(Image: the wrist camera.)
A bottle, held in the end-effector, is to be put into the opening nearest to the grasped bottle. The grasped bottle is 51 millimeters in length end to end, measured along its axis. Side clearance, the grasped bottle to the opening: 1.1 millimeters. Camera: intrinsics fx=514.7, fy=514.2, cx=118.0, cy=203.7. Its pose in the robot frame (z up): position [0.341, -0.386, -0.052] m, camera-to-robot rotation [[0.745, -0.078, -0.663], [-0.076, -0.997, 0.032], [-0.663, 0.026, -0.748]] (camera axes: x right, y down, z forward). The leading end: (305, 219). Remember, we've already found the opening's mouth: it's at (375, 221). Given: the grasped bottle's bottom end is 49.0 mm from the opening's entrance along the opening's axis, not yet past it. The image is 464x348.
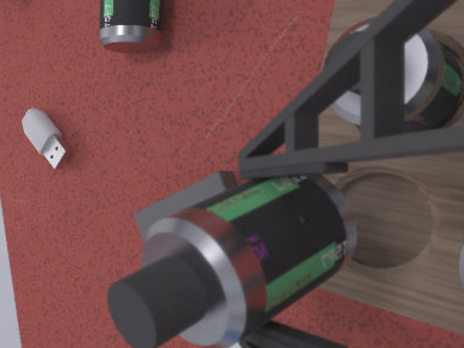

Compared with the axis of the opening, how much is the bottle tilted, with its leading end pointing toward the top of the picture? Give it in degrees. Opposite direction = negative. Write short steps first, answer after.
Leading end at (305, 219)
50 mm back along its center line: (132, 316)
If it were straight, that would be at (173, 236)
The difference has a component of 76.7 px toward the bottom of the picture
At about 6.34 px/mm, that's 76.7 / 6.34 = 12.1 mm
Its tail end leans asin(12.1 / 50) = 14° that way, so its leading end points toward the top of the picture
Answer: 14
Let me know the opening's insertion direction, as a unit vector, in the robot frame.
[0.00, 0.00, -1.00]
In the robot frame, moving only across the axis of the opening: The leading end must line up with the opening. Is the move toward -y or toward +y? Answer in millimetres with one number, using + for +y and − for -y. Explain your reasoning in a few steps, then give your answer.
Move toward the bottom of the picture ≈ 2.9 mm, along [0.10, -1.00, 0.00]
Move further from the camera ≈ -0.9 mm, along [-1.00, -0.10, 0.00]
y: 2.9 × -1.0 + -0.9 × -0.1 = -2.8 mm
Answer: -2.8
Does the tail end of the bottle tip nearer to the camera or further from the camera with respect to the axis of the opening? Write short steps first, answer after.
Leading end at (305, 219)
50 mm back along its center line: (132, 316)
If it were straight, that would be at (173, 236)
The difference has a component of 66.0 px further from the camera
At about 4.9 px/mm, that's 66.0 / 4.9 = 13.5 mm
Its tail end leans asin(13.5 / 50) = 16° that way, so its leading end points nearer to the camera
Answer: further
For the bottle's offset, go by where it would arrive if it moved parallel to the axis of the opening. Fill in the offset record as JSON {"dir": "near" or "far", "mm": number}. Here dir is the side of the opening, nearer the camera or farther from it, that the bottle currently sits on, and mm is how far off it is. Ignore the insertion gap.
{"dir": "far", "mm": 0.9}
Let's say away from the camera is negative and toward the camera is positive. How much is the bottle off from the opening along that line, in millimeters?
-0.9 mm
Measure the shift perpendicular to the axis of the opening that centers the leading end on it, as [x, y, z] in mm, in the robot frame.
[1.2, -2.8, 0.0]
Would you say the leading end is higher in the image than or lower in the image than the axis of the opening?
higher
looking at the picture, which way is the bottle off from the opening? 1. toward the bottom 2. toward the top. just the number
2
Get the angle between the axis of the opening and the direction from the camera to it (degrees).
15°
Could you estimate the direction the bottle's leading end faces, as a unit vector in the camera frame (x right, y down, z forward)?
[0.78, -0.31, 0.54]
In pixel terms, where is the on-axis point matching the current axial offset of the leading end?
(311, 232)
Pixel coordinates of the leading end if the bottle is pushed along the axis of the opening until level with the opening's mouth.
(370, 211)
